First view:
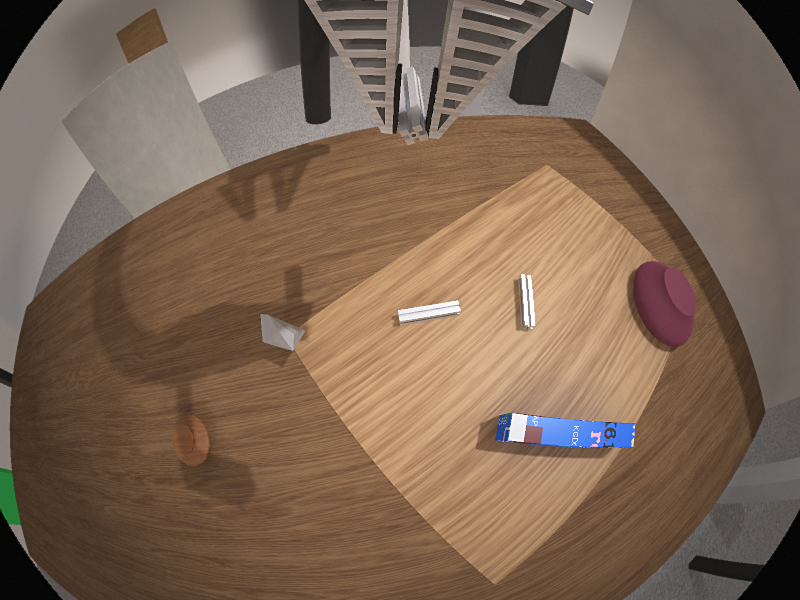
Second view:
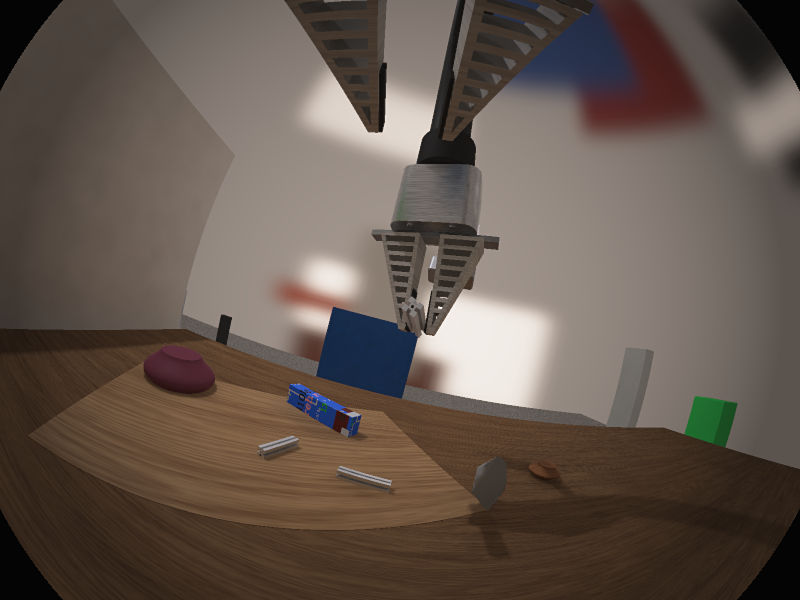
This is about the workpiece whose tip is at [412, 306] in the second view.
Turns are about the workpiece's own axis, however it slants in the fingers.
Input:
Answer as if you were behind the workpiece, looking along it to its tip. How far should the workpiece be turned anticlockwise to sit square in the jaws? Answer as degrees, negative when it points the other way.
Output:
-27
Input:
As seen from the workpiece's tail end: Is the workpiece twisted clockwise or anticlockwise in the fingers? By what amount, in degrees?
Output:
Anticlockwise, 27 degrees
